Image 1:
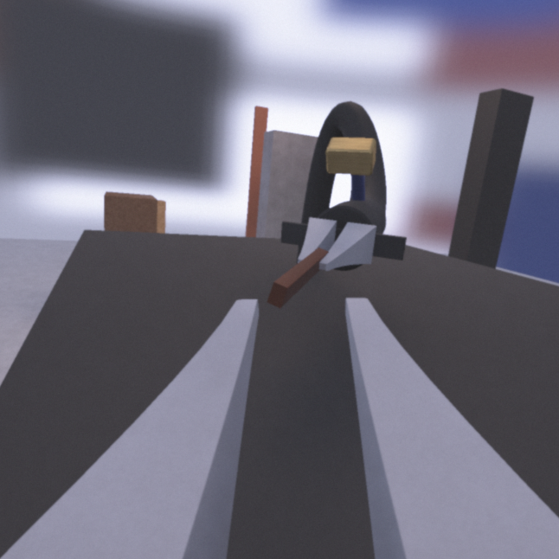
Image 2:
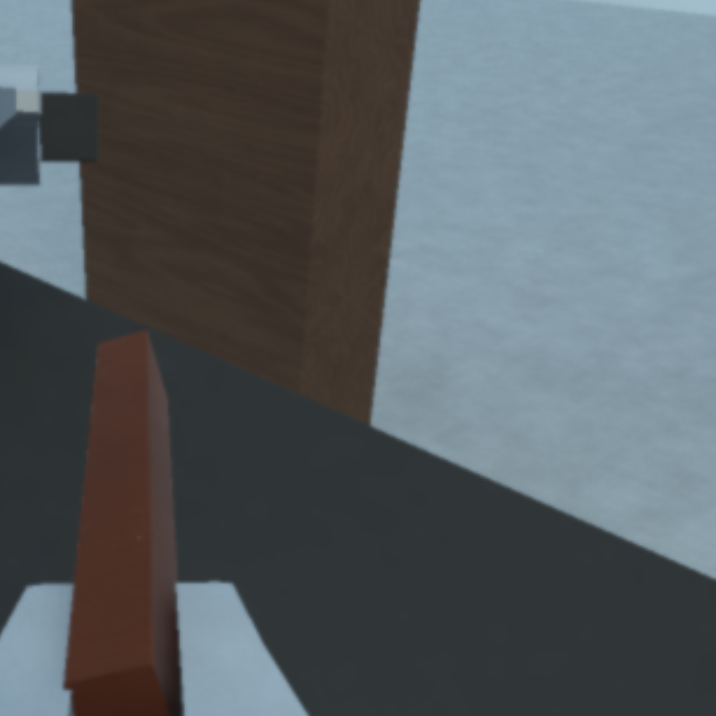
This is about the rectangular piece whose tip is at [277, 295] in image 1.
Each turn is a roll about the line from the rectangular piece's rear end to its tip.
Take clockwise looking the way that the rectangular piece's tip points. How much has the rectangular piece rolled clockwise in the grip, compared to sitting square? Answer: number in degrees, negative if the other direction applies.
-15
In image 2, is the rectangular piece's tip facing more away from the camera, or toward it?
away
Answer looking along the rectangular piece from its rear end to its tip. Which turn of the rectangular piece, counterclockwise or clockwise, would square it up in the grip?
clockwise
